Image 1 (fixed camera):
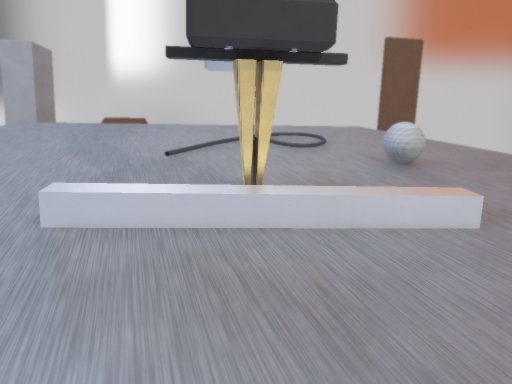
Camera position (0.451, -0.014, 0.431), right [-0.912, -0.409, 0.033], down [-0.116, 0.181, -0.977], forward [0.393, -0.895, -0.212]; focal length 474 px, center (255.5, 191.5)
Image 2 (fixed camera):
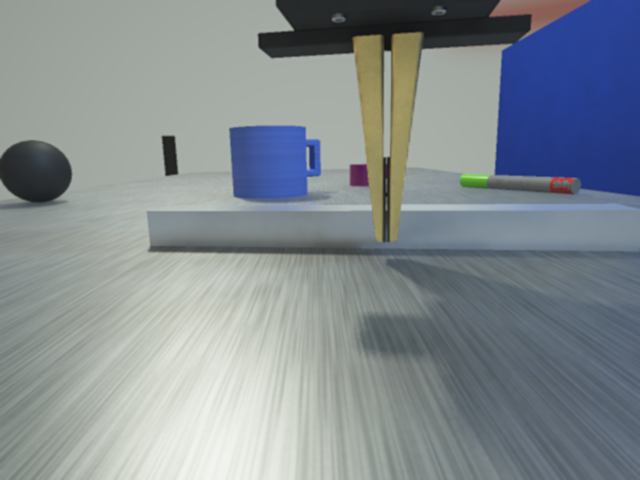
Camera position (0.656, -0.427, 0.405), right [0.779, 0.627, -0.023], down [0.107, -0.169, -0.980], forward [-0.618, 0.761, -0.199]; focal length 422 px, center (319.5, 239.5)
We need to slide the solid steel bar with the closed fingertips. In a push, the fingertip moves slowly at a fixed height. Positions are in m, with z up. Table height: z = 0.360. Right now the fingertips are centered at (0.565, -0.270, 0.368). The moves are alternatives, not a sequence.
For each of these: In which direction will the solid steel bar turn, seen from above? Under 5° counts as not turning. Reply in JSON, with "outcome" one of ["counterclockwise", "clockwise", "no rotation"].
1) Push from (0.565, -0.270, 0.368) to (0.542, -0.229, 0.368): {"outcome": "counterclockwise"}
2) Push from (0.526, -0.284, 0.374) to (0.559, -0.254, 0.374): {"outcome": "no rotation"}
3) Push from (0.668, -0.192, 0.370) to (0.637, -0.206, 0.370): {"outcome": "no rotation"}
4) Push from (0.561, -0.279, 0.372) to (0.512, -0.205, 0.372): {"outcome": "clockwise"}
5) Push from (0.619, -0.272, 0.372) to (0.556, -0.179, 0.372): {"outcome": "counterclockwise"}
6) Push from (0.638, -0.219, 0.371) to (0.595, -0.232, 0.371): {"outcome": "no rotation"}
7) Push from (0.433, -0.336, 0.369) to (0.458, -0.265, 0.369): {"outcome": "clockwise"}
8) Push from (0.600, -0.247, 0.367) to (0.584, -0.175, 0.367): {"outcome": "counterclockwise"}
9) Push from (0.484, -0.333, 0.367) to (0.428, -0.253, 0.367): {"outcome": "clockwise"}
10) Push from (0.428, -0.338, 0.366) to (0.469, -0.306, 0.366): {"outcome": "no rotation"}
